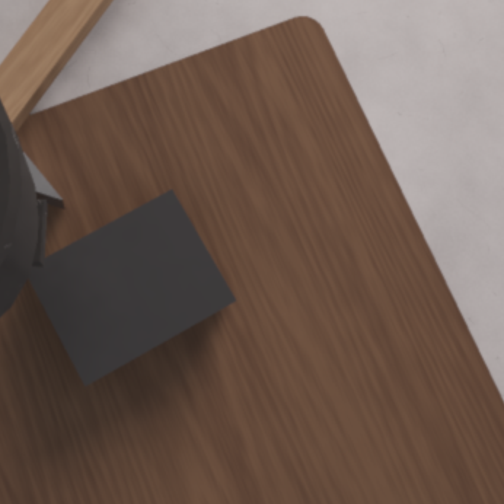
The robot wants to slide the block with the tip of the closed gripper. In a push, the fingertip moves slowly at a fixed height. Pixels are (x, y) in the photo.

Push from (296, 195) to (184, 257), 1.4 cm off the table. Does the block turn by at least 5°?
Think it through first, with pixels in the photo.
In the photo, it goes mostly left.
The center of mass is at (128, 288).
The push's line passes through the center of mass.
Pushing left, through the center of mass, slides it with almost no turn.
Answer: No.
